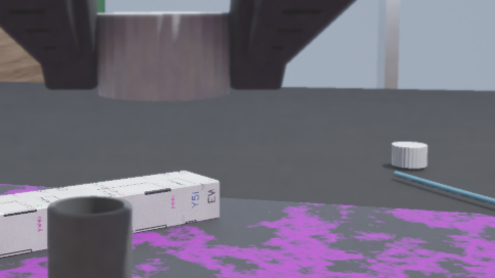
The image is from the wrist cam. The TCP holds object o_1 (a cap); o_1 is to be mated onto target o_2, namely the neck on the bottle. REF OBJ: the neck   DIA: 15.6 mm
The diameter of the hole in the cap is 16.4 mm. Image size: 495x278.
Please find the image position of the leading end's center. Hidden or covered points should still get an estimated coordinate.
(164, 92)
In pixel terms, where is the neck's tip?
(89, 205)
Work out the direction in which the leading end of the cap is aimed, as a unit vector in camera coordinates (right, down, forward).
[0.01, 0.99, 0.10]
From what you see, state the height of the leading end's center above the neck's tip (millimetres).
22
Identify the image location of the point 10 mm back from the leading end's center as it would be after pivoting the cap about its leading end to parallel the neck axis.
(164, 31)
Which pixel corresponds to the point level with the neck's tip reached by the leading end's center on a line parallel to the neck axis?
(164, 223)
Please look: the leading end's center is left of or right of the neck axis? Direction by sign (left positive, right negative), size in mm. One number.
-13
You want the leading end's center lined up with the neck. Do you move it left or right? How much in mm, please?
13 mm left
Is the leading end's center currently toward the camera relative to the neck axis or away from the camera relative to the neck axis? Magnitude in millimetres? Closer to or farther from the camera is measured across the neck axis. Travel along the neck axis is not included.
13 mm toward
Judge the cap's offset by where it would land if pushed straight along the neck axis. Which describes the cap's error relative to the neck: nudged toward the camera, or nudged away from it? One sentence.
It's nudged toward the camera.
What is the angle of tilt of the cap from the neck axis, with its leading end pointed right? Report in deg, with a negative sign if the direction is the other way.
0.6
